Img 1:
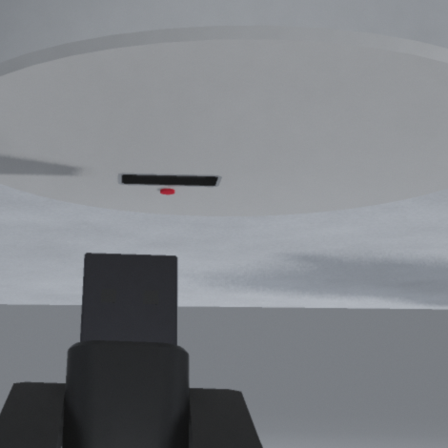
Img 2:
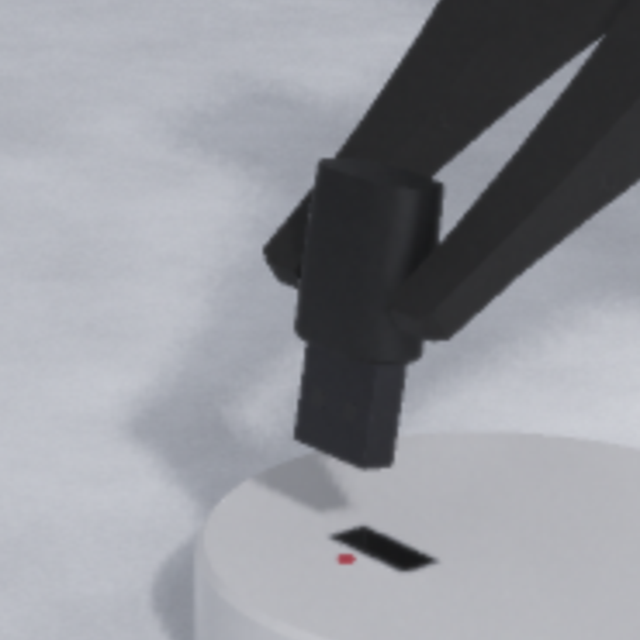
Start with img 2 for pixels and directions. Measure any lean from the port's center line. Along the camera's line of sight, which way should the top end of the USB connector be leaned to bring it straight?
Toward the camera
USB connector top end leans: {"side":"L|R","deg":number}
{"side":"R","deg":6}
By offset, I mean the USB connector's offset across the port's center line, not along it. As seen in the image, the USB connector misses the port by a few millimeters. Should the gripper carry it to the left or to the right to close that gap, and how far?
To the right, 4.7 mm
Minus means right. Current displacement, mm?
4.7 mm
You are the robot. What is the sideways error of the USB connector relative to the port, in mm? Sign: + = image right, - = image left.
-4.7 mm
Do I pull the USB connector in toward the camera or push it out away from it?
Pull it in toward the camera, 2.2 mm.
